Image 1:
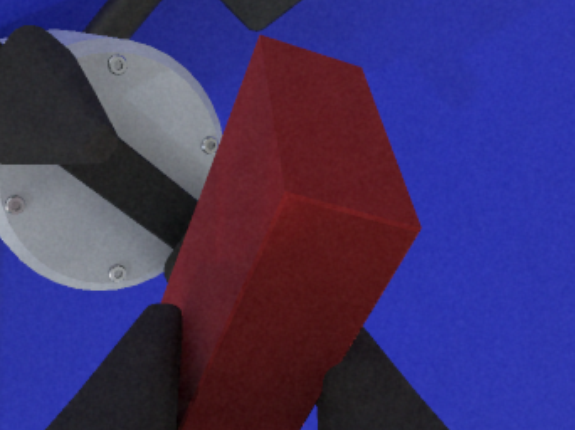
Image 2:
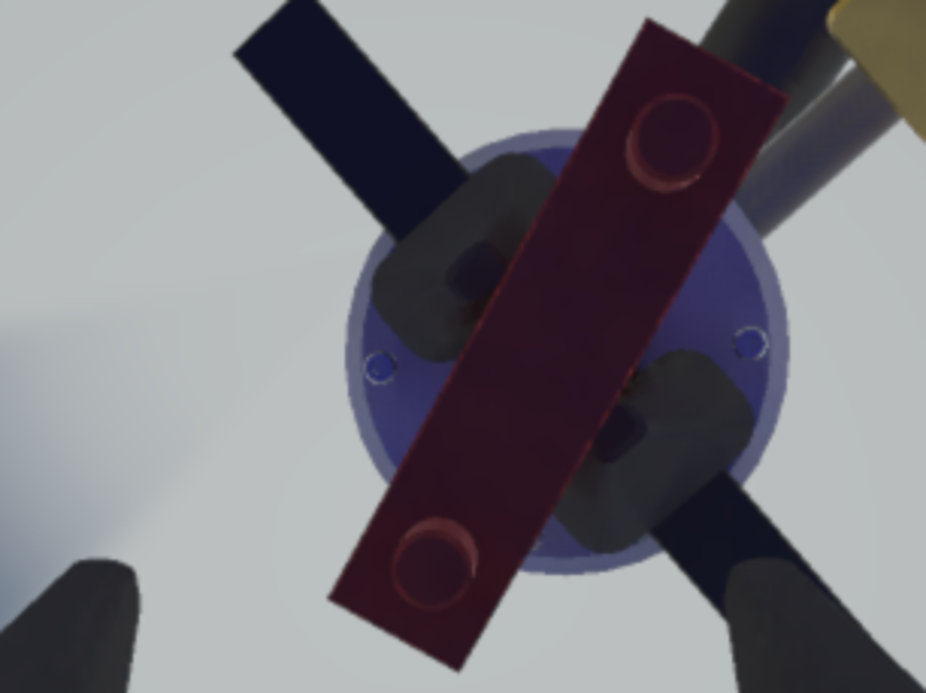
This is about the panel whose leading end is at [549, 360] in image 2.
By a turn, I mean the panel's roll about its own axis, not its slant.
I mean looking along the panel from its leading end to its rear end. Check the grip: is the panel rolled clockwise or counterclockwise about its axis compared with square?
Counterclockwise
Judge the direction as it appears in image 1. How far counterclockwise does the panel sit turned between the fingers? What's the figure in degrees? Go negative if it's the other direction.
-19
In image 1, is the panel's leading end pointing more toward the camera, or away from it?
Away
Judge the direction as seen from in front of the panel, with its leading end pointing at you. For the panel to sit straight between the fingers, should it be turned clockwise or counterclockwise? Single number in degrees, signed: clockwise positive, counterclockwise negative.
19
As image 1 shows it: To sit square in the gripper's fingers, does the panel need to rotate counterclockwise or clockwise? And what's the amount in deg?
19 degrees counterclockwise
